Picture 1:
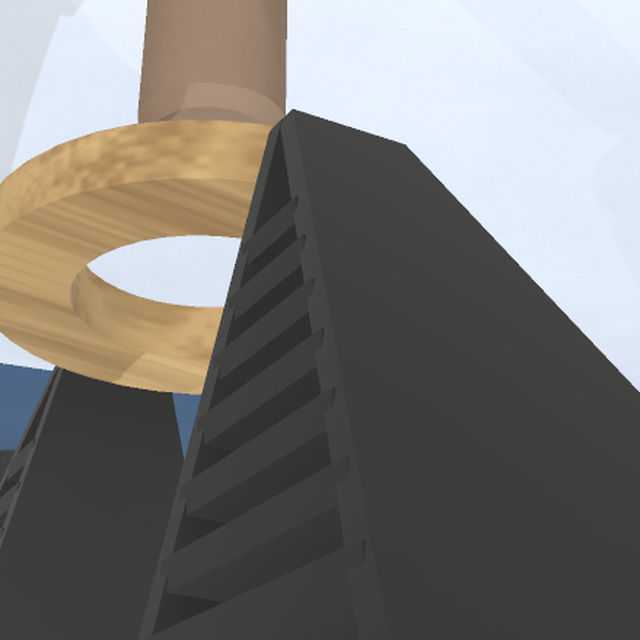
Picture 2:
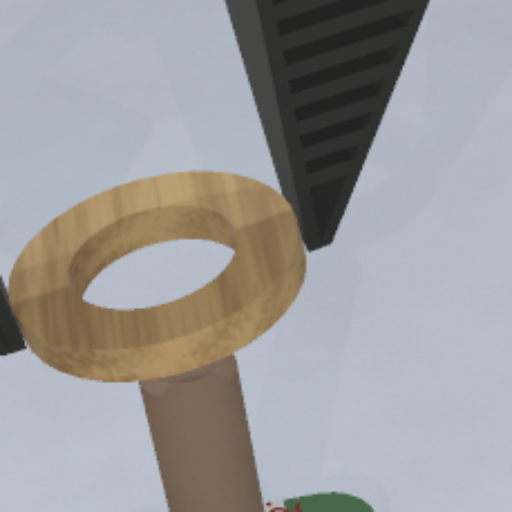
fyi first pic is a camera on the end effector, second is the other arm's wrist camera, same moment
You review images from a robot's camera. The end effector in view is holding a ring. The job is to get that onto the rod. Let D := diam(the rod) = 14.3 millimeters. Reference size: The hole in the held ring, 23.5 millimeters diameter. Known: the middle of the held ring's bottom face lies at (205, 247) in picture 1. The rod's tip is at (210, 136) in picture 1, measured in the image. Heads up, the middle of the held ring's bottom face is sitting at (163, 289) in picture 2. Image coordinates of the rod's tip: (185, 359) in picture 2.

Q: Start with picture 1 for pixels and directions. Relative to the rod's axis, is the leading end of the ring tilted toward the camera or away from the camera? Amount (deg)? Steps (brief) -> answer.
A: If it were straight, the ring would be seen about 66° from end-on
It's seen about 61° from end-on
Its rear end leans 66 - 61 = 5° toward the camera, so its leading end points away from the camera
So: Away, 5°

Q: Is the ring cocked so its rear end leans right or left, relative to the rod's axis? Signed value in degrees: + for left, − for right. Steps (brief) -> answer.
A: Leading end at (205, 247)
10 mm back along its center line: (203, 350)
If it were straight, that would be at (200, 355)
The difference has a component of 2.9 px right
At about 11.75 px/mm, that's 2.9 / 11.75 = 0.2 mm
Its rear end leans asin(0.2 / 10) = 1° that way, so its leading end points left
So: -1

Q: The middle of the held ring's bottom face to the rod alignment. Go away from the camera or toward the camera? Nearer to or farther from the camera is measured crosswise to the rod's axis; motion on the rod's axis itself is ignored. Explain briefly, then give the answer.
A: Picture 1: leading end at (205, 247), rod at (210, 136)
Picture 2: leading end at (163, 289), rod at (185, 359)
Let g be the gap along the axis, d the offset away from picture 1's camera, and s the offset to the right in picture 1
s ≈ 0.0 mm
In picture 1 it looks 10.0 mm out along the axis: 0.87 g + 0.49 d = 10.0
In picture 2 it looks -0.9 mm across the axis (right is positive): 0.85 d - 0.52 s = -0.9
Solving: g = 12.1 mm, d = -1.1 mm
So: Away

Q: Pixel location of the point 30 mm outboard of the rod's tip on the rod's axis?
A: (194, 452)

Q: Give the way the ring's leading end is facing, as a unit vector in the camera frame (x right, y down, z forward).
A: [0.04, -0.80, 0.59]

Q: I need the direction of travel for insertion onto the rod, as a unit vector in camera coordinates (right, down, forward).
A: [0.06, -0.86, 0.51]

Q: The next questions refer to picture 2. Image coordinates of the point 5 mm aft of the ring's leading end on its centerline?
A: (153, 259)

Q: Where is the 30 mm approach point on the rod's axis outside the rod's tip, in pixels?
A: (144, 167)

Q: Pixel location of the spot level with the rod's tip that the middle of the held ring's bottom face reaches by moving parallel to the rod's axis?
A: (179, 362)

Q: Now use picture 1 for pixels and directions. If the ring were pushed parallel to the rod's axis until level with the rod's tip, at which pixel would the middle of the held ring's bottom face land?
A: (211, 131)

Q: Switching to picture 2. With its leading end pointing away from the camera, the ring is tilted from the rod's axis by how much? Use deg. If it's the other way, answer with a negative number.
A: 2
